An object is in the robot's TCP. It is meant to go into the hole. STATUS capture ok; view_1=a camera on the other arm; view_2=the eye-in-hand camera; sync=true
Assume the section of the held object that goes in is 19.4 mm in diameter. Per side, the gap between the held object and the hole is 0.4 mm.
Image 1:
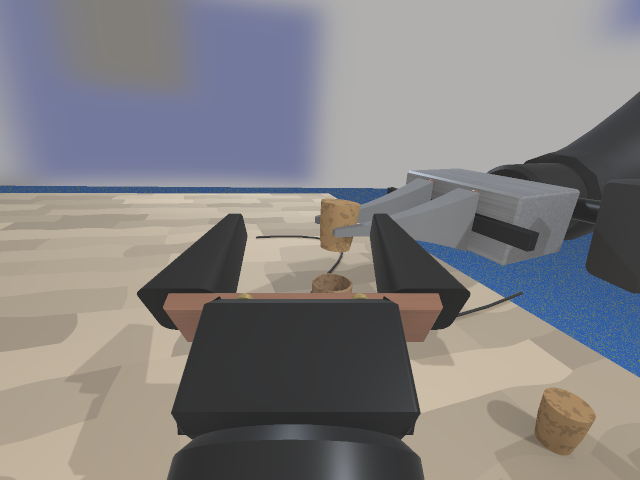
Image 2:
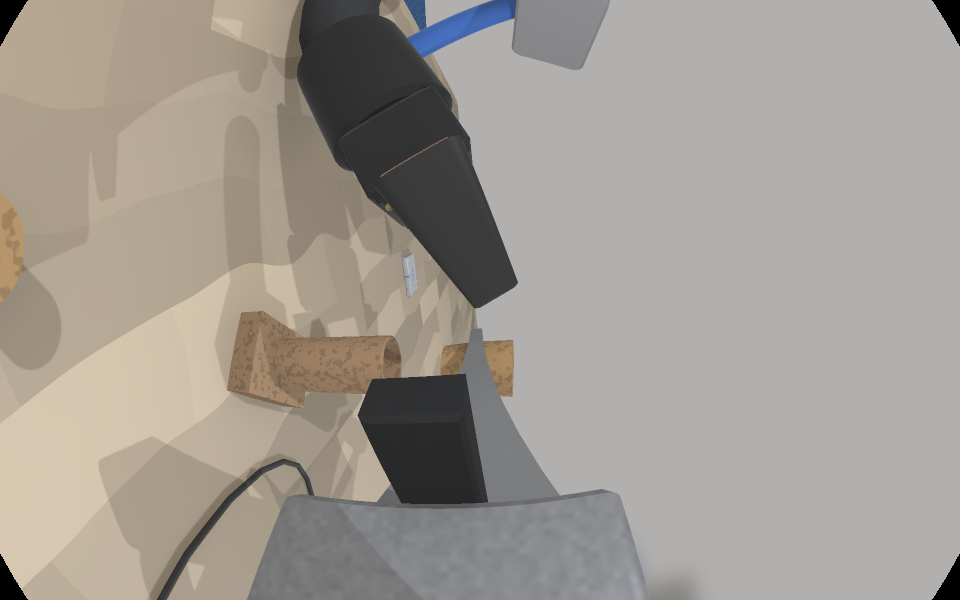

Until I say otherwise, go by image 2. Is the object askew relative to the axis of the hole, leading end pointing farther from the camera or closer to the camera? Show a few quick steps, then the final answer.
If it were straight, the object would be seen about 79° from end-on
It's seen about 77° from end-on
Its back end leans 79 - 77 = 2° closer to the camera, so its leading end points farther from the camera
Answer: Farther
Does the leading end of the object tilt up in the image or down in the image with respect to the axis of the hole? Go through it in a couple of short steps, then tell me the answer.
Leading end at (445, 366)
20 mm back along its center line: (499, 368)
If it were straight, that would be at (499, 364)
The difference has a component of 3.5 px down in the image
At about 2.75 px/mm, that's 3.5 / 2.75 = 1.3 mm
Its back end leans asin(1.3 / 20) = 4° that way, so its leading end points up in the image
Answer: Up
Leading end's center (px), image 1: (335, 247)
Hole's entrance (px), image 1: (332, 282)
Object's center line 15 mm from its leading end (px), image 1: (338, 220)
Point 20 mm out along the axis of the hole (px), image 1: (335, 248)
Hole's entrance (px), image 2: (392, 364)
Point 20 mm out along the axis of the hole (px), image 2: (444, 363)
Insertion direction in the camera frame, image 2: [-1.00, 0.06, 0.08]
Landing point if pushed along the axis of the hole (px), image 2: (393, 368)
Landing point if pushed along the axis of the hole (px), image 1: (332, 281)
